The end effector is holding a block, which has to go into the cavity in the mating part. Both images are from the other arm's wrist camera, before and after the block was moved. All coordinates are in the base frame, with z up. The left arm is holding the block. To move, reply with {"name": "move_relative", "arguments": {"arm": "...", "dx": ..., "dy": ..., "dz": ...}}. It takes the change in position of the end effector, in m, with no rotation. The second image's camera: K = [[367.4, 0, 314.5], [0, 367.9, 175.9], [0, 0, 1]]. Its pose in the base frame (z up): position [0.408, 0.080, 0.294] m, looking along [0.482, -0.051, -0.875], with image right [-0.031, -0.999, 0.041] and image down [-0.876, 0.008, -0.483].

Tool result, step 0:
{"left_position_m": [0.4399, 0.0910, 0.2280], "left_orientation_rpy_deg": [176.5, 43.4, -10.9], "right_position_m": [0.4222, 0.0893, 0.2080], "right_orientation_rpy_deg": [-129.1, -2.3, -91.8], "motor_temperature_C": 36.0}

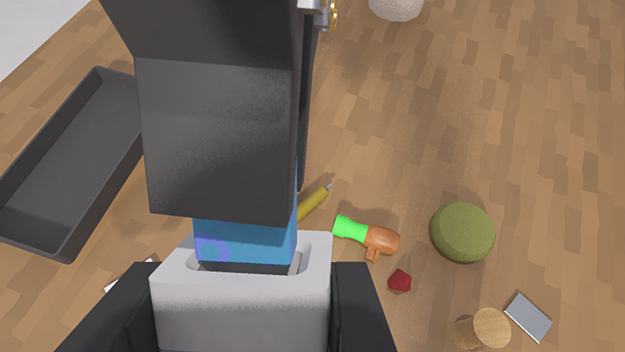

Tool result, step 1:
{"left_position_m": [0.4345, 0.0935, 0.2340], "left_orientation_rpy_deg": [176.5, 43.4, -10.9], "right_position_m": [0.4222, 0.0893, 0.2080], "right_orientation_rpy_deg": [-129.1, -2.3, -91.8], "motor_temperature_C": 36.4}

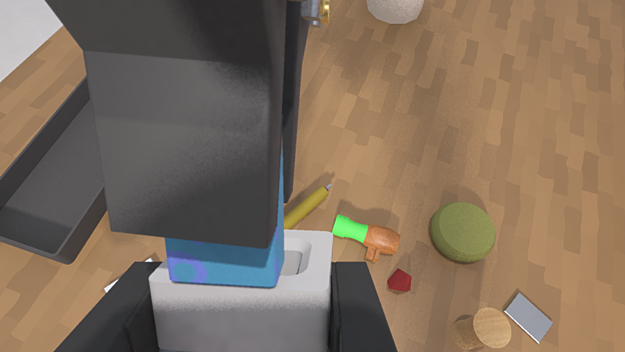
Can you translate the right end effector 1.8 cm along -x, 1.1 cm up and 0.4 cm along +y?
{"name": "move_relative", "arguments": {"arm": "right", "dx": -0.0180, "dy": 0.0040, "dz": 0.0110}}
